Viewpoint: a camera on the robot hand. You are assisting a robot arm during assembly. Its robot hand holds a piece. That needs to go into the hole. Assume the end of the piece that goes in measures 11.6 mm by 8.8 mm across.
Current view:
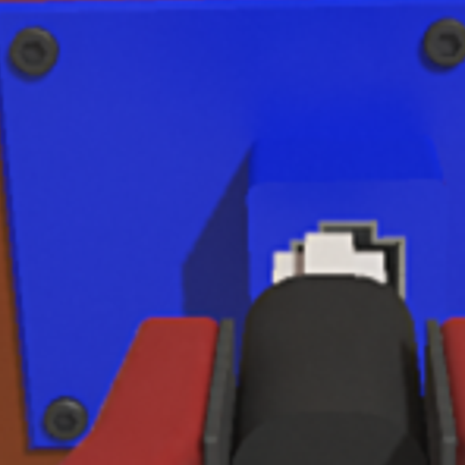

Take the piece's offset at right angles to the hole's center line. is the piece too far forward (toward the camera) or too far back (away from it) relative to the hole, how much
too far forward, 5.7 mm

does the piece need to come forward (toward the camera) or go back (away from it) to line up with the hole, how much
back, 5.7 mm

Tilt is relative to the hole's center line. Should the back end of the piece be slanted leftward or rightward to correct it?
It should be slanted rightward.

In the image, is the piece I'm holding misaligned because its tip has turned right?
Yes

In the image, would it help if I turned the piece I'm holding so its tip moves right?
No

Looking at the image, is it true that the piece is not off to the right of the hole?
Yes

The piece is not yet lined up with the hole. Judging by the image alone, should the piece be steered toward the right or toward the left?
Toward the right

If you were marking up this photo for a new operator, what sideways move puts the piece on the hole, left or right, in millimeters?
Right, 2.3 mm
